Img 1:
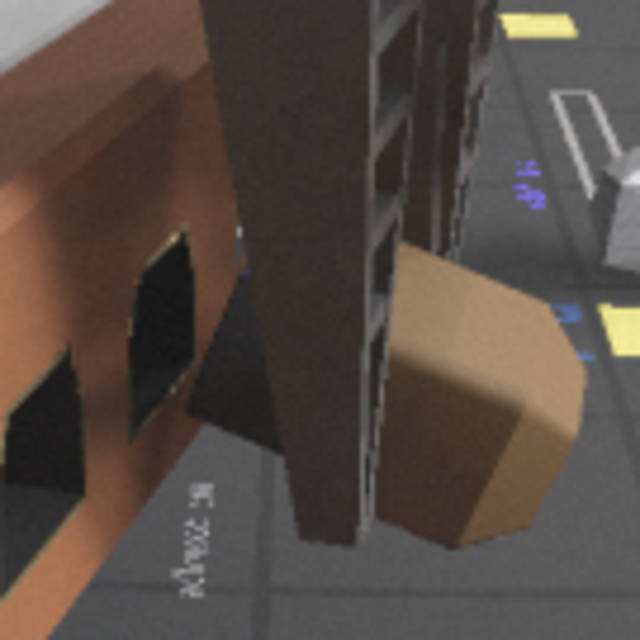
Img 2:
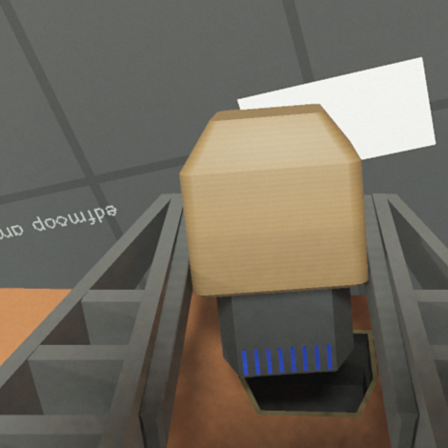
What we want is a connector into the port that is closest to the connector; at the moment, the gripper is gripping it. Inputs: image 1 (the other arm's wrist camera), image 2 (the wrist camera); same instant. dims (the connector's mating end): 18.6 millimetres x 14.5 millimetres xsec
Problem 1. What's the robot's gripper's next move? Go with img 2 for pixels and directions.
Swing the connector's rear end 6 degrees right and 20 degrees to the near side, pivoting on its tip. Shift the connector 2.9 mm right and 1.4 mm to the far side. Then push it straight in.
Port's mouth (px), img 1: [163, 325]
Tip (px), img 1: [228, 308]
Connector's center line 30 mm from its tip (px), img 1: [515, 430]
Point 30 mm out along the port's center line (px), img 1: [471, 364]
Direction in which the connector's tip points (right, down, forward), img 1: [-0.92, -0.39, 0.03]
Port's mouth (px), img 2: [307, 369]
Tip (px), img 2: [288, 349]
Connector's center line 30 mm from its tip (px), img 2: [270, 144]
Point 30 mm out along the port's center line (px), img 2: [313, 205]
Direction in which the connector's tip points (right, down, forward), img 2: [0.08, 0.98, 0.20]
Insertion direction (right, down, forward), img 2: [0.00, 0.85, 0.53]
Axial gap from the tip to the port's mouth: 5.7 mm
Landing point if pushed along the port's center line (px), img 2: [288, 376]
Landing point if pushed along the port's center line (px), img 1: [172, 301]
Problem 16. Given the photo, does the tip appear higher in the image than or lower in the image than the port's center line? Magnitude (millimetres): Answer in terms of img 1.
Higher, 2.5 mm
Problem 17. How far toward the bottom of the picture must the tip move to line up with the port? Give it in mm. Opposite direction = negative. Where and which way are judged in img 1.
2.5
